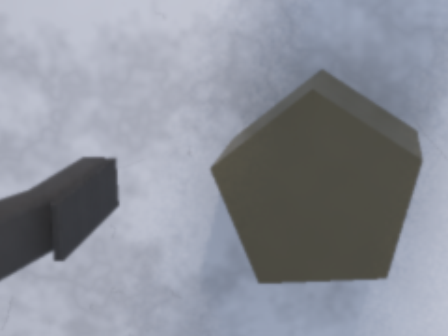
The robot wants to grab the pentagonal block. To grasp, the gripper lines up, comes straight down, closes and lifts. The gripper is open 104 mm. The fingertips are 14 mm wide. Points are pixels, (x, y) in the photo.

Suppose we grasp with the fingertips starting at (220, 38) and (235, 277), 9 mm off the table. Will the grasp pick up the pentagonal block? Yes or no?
No
